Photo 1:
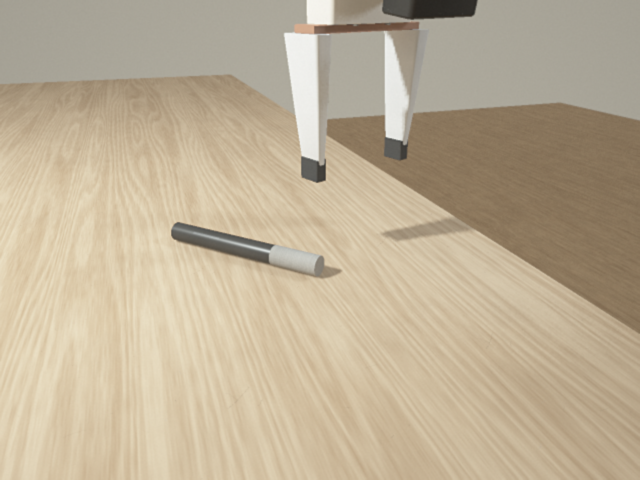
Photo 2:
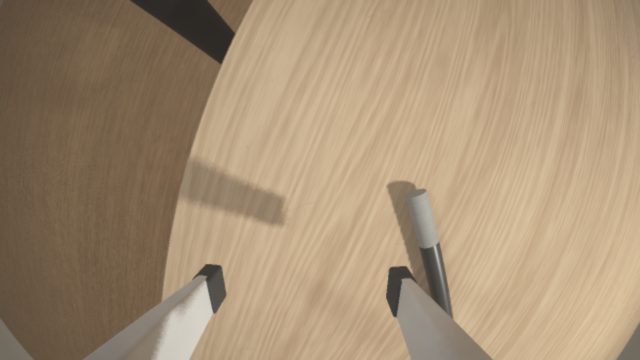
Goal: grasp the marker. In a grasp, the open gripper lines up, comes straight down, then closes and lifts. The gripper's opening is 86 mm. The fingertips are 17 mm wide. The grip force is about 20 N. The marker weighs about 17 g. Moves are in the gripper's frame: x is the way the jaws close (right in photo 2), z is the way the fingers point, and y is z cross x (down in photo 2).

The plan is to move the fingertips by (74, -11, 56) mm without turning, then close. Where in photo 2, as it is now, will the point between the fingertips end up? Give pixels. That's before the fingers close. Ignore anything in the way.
(412, 227)

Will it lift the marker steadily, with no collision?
Yes

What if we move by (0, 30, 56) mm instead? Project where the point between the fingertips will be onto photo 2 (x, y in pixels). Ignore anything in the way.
(310, 280)

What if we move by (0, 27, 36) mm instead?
(308, 291)

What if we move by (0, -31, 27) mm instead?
(305, 213)
